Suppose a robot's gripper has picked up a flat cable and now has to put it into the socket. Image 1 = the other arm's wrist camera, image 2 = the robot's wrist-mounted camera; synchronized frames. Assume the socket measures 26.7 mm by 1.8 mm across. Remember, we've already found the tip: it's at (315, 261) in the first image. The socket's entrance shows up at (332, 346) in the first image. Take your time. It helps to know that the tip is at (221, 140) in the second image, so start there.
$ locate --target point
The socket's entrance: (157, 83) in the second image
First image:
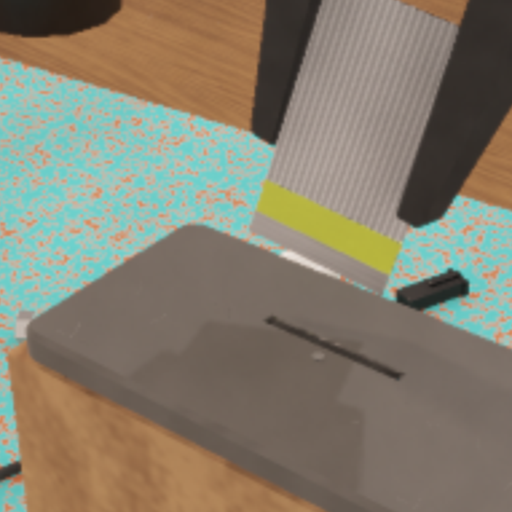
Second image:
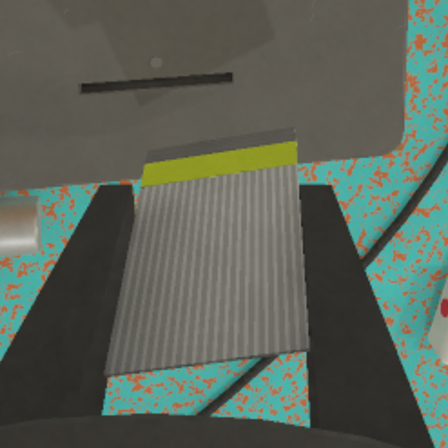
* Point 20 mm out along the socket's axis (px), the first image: (336, 243)
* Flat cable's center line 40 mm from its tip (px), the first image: (393, 40)
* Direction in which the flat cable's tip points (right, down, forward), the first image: [-0.25, 0.81, 0.52]
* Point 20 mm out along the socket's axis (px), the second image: (165, 124)
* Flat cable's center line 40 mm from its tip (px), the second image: (208, 324)
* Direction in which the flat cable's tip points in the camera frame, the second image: [0.00, -0.51, 0.86]
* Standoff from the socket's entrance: 8.7 mm
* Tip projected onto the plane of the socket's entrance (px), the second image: (214, 122)
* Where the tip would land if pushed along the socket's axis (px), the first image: (313, 304)
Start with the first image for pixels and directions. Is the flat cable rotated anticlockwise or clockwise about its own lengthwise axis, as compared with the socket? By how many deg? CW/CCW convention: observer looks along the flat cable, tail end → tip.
Anticlockwise, 11°
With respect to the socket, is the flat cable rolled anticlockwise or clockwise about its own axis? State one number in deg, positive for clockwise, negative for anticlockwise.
-11
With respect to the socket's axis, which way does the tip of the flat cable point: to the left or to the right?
Left
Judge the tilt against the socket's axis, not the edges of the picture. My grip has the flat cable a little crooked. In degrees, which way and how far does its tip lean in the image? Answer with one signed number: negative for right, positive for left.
16°
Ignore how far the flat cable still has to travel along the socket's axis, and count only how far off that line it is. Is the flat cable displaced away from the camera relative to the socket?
Yes
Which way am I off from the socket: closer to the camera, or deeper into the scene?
Deeper into the scene.
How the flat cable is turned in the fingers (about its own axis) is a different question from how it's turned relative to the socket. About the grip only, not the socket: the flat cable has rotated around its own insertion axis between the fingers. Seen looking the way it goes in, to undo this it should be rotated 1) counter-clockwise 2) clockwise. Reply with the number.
2
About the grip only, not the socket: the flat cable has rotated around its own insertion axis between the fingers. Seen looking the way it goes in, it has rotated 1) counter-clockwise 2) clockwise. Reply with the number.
1
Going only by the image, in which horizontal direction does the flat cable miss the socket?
Leftward
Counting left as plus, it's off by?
3.4 mm
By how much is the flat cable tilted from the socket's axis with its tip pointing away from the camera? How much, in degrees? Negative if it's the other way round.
-5
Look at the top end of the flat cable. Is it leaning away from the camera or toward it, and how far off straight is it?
Away from the camera, 5 degrees
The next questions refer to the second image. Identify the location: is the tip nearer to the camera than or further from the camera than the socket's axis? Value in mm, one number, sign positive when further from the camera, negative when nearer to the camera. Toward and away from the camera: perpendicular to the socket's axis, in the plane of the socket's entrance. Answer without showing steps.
10.0
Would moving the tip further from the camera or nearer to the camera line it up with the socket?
Nearer
